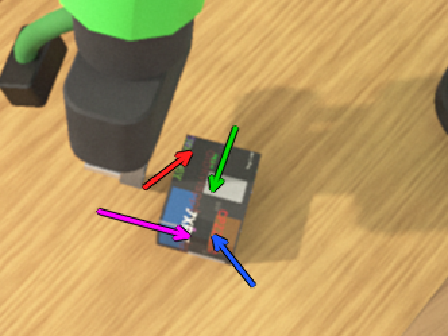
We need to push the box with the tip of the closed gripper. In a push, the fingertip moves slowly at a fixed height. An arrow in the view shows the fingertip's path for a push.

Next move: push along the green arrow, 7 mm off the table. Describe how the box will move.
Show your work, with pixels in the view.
The push goes from (235, 128) to (212, 189).
In the view, it goes mostly down.
The center of mass is at (208, 199). Projected to the push's height, it's at (207, 204).
The push's line passes through the center of mass.
Pushing down, through the center of mass, slides it with almost no turn.
Answer: It slides along with almost no turn.
